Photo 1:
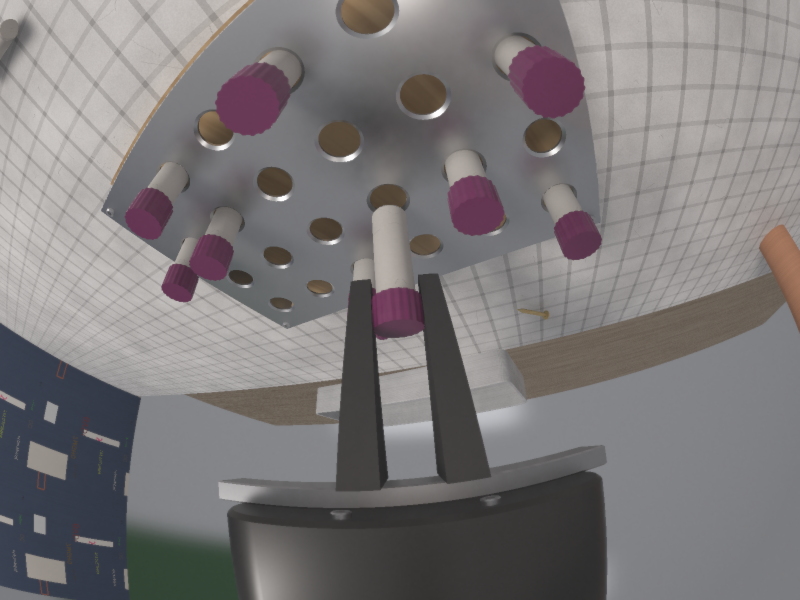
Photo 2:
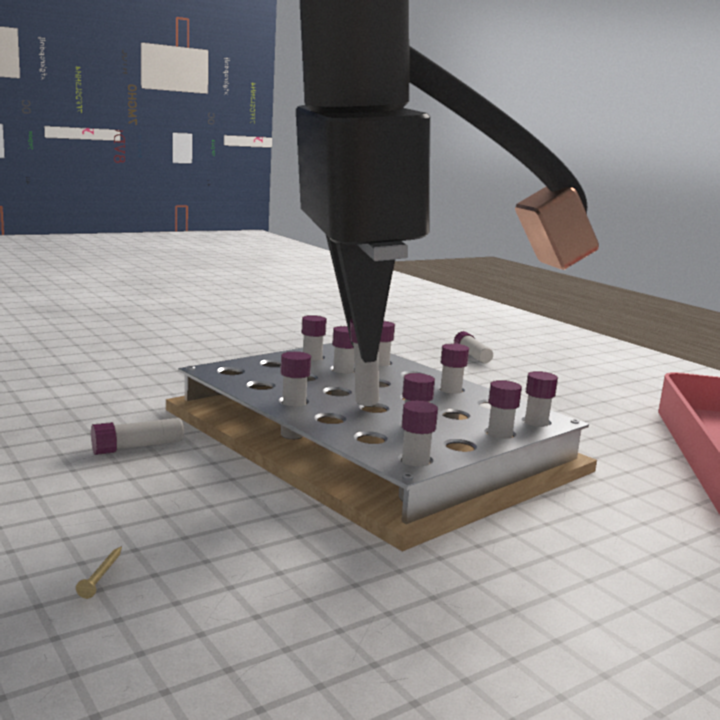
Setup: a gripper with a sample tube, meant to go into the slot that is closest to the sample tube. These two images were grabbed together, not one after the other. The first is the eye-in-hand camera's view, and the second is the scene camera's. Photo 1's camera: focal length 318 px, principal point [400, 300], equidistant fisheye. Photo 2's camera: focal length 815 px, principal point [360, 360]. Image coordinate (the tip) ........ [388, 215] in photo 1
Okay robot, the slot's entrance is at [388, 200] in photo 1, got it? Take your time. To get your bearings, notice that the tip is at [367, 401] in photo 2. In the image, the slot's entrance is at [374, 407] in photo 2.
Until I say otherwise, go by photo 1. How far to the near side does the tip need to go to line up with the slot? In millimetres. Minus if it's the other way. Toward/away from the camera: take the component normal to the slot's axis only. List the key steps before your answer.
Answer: Photo 1: tip at [388, 215], slot at [388, 200]
Photo 2: tip at [367, 401], slot at [374, 407]
Let g be the gap along the axis, d the offset away from photo 1's camera, and s the offset to the right in photo 1
s ≈ 0.1 mm
In photo 1 it looks 5.4 mm out along the axis: 0.64 g + 0.77 d = 5.4
In photo 2 it looks 2.9 mm out along the axis: 0.94 g - 0.07 d - 0.33 s = 2.9
Solving: g = 3.4 mm, d = 4.2 mm
Answer: 4.2
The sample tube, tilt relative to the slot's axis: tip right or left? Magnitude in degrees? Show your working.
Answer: Tip at [388, 215]
30 mm back along its center line: [395, 284]
If it were straight, that would be at [389, 279]
The difference has a component of 6.0 px right
At about 3.13 px/mm, that's 6.0 / 3.13 = 1.9 mm
Its tail end leans asin(1.9 / 30) = 4° that way, so its tip points left
Answer: 4 degrees left
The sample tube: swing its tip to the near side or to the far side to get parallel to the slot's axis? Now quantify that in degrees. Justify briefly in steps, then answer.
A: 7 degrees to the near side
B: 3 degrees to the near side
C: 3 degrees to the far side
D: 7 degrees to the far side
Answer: If it were straight, the sample tube would be seen about 42° from end-on
It's seen about 49° from end-on
Its tail end leans 49 - 42 = 7° to the far side, so its tip points to the near side
Answer: D
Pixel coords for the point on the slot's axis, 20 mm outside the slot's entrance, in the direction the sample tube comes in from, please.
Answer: [388, 239]
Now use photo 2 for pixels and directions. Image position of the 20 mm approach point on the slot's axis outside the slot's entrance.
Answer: [377, 372]
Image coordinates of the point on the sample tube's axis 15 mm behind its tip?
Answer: [366, 375]
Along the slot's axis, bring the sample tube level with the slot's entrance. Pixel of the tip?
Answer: [366, 407]
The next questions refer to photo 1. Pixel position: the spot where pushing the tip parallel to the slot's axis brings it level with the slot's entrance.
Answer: [388, 209]
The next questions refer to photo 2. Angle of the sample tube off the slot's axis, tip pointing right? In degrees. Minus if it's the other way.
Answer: 5
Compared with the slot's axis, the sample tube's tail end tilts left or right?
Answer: left
